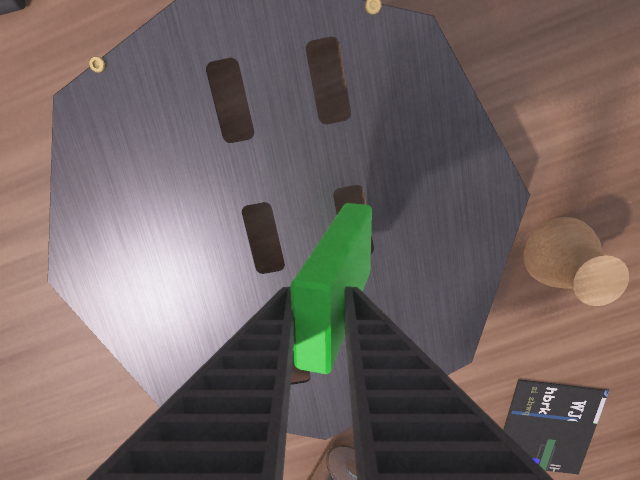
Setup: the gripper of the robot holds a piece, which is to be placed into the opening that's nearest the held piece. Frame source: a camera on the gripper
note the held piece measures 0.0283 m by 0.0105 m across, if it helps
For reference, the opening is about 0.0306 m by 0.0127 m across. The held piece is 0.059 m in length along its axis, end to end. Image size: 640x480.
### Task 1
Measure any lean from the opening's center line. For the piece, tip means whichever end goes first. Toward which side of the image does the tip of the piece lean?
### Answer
Right

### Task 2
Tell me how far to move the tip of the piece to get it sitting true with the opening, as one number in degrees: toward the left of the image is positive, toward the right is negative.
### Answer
16°

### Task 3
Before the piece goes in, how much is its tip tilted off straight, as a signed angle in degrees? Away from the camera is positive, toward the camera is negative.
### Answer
-4°

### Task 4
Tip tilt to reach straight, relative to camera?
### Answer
4° away from the camera.

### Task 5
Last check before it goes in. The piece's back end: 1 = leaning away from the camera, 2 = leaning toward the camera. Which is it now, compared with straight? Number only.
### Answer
1

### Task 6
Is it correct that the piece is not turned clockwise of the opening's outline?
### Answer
No

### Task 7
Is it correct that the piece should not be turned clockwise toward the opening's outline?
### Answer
Yes
